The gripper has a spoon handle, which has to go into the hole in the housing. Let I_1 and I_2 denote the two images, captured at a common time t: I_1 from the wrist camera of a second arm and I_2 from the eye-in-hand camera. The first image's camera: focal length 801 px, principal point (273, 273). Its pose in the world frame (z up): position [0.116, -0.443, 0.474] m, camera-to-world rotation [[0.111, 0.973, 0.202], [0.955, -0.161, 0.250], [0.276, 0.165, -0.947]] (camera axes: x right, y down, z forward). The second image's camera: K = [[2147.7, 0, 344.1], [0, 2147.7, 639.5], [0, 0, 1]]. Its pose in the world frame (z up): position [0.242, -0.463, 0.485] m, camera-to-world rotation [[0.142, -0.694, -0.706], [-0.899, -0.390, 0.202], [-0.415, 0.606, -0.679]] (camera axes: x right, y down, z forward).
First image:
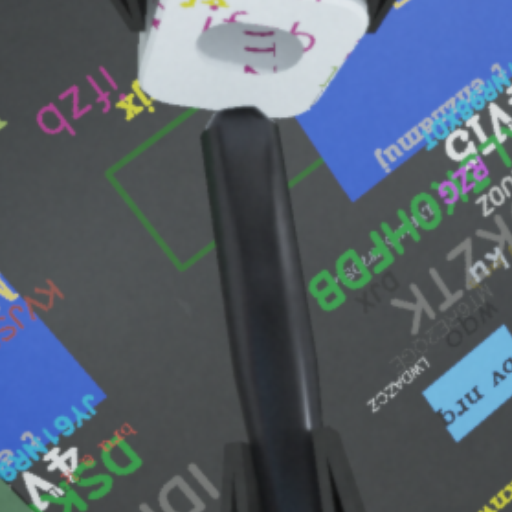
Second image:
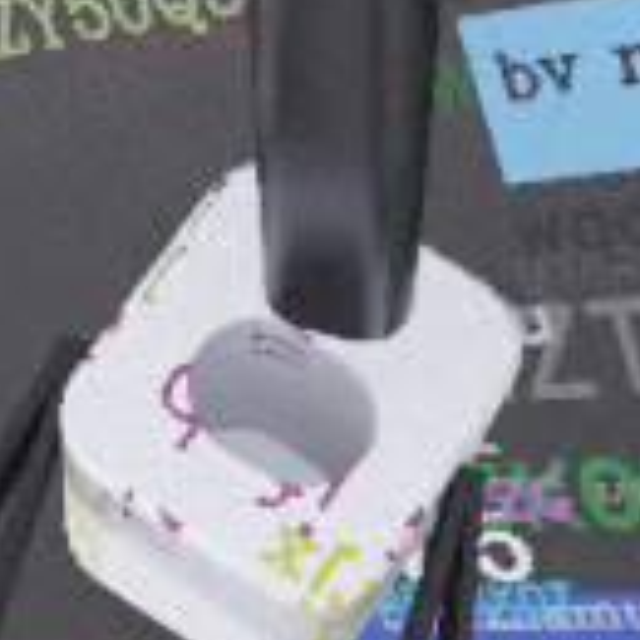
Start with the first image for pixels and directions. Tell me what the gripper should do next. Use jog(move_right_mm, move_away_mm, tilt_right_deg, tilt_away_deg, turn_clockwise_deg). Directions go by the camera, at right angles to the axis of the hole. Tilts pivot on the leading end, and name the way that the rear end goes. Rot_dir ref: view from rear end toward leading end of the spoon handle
jog(2.7, -7.3, -7, -4, 18)
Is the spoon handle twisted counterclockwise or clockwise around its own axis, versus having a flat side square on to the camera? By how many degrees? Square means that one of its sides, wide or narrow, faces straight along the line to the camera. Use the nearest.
2° clockwise
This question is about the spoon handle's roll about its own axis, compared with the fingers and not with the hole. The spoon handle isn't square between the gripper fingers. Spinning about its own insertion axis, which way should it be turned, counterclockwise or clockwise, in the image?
counterclockwise
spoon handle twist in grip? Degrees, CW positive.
+14°
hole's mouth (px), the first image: (249, 49)
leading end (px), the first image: (236, 113)
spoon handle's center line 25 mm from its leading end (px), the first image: (255, 238)
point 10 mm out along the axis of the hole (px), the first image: (251, 97)
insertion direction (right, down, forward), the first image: [-0.03, -0.95, 0.33]
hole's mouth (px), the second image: (282, 401)
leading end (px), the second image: (338, 311)
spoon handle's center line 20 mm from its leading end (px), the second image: (340, 204)
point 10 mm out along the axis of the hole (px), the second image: (291, 366)
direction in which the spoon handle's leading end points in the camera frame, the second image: [-0.01, 0.33, 0.94]
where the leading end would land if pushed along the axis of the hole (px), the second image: (329, 344)
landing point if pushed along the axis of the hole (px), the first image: (235, 72)
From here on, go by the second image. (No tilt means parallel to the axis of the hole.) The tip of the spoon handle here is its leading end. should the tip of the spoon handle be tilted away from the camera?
yes
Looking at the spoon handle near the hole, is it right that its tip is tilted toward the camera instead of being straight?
Yes
